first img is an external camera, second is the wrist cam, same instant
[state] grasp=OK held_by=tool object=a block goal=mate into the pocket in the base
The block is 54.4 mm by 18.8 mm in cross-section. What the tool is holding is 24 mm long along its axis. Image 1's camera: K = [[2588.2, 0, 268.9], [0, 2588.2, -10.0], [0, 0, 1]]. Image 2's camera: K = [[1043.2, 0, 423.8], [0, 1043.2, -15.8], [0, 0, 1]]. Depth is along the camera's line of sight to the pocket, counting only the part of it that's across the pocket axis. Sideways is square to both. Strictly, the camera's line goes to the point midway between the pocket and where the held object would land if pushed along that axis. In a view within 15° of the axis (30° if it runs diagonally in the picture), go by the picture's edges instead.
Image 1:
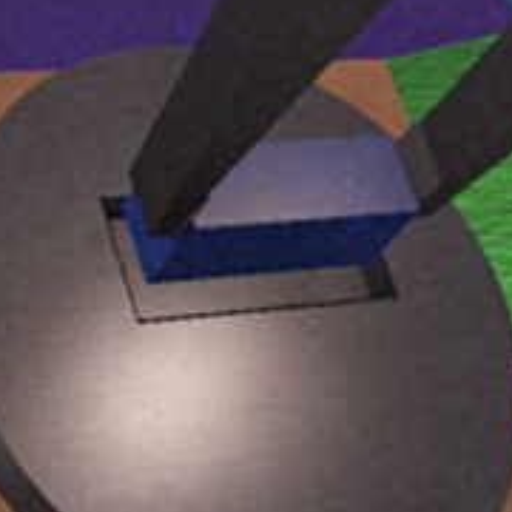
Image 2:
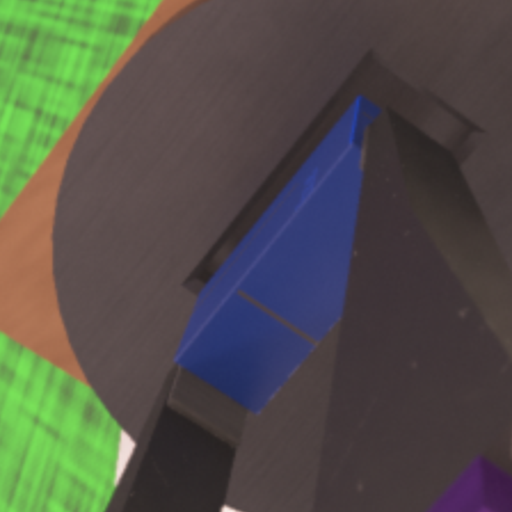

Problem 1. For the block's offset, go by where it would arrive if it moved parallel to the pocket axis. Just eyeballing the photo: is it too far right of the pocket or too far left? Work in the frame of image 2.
It's too far left.
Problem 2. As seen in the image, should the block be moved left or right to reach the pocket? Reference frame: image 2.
Right
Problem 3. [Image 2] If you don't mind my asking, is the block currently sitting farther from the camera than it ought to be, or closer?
farther
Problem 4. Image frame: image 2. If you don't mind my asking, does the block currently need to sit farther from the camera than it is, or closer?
closer
